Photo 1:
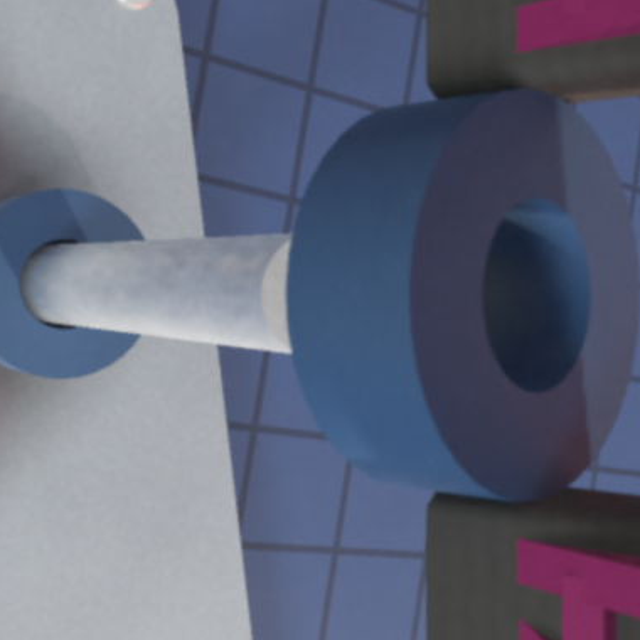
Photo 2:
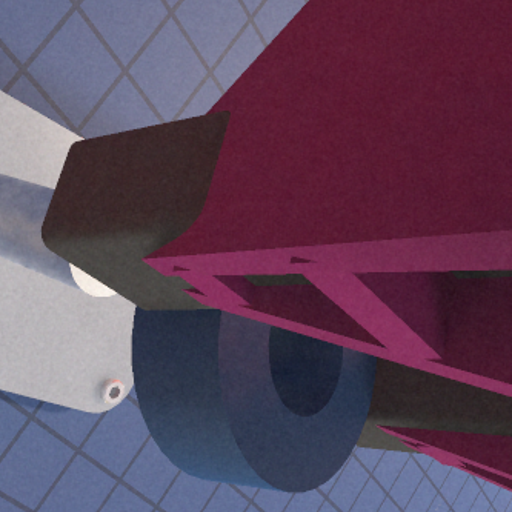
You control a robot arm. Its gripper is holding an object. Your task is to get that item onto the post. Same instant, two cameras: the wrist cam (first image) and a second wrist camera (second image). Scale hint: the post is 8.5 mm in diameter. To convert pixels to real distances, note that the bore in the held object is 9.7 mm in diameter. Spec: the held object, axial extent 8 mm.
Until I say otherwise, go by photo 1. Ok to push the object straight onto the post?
No. Tilt the object's back end 17° toward the camera, pivoting on its leading end. Shift the object 4 mm away from the camera. Then guide it straight on.
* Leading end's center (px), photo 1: (417, 295)
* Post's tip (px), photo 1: (317, 294)
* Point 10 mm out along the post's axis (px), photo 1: (396, 297)
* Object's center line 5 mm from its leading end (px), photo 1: (493, 295)
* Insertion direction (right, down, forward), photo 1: [-0.57, -0.02, 0.82]
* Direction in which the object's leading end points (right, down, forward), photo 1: [-0.78, 0.00, 0.63]
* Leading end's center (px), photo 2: (222, 346)
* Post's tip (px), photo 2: (108, 252)
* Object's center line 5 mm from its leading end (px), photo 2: (275, 347)
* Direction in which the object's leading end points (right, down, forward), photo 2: [-0.78, 0.00, 0.63]
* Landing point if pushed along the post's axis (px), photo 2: (85, 289)
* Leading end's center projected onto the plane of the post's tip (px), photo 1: (264, 289)
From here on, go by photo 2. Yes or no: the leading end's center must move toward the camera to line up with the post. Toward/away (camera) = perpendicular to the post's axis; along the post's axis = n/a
No
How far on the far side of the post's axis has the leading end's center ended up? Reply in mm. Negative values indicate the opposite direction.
-1
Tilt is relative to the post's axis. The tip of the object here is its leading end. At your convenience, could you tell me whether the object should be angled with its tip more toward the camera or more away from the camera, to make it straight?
Away
